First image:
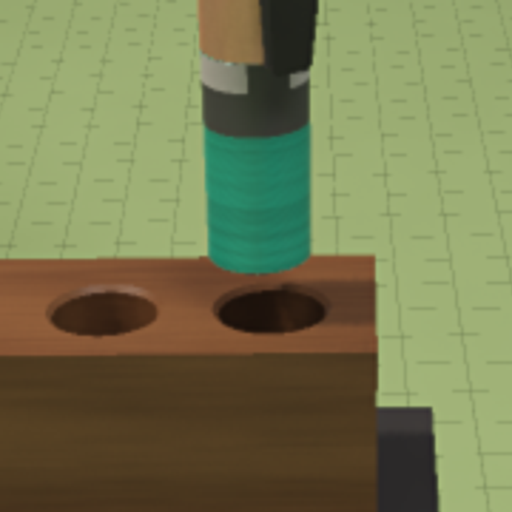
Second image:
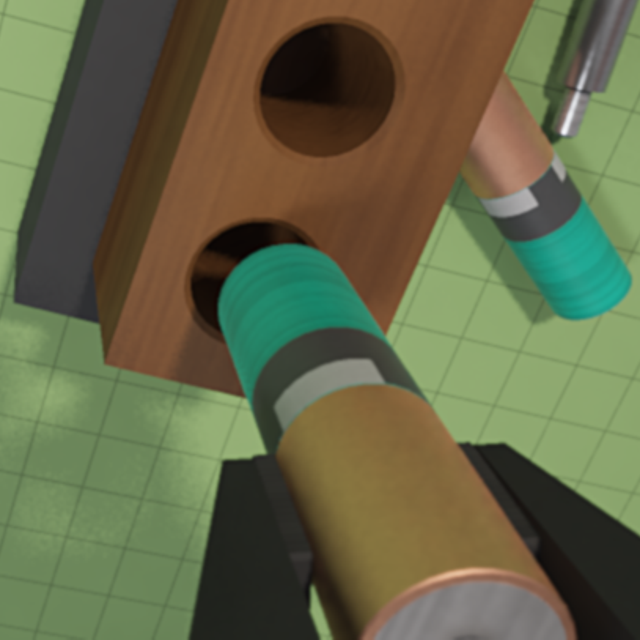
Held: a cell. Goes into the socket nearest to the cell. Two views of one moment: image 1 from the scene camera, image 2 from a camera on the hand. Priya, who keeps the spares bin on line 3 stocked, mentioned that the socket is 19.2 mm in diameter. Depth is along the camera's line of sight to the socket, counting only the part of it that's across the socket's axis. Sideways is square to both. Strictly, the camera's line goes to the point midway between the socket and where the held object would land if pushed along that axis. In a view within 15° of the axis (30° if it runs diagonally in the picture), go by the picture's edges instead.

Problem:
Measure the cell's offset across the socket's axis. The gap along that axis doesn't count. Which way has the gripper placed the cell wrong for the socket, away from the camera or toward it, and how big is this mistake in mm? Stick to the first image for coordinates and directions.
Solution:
Away from the camera, 1.5 mm.

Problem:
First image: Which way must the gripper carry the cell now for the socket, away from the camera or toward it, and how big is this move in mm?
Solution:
Toward the camera, 1.5 mm.
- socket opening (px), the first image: (271, 307)
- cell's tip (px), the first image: (259, 253)
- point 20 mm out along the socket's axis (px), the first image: (269, 201)
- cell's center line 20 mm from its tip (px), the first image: (257, 144)
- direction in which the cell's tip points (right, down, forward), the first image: [0.04, 0.81, 0.59]
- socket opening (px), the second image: (255, 284)
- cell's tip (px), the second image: (283, 304)
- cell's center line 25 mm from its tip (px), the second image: (331, 399)
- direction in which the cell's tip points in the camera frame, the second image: [-0.06, -0.36, 0.93]
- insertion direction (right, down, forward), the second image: [-0.06, -0.36, 0.93]
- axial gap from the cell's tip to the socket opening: 9.7 mm
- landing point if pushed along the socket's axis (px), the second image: (269, 275)
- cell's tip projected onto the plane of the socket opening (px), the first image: (261, 304)

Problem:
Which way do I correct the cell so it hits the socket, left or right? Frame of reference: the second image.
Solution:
left

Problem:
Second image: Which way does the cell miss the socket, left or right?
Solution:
right
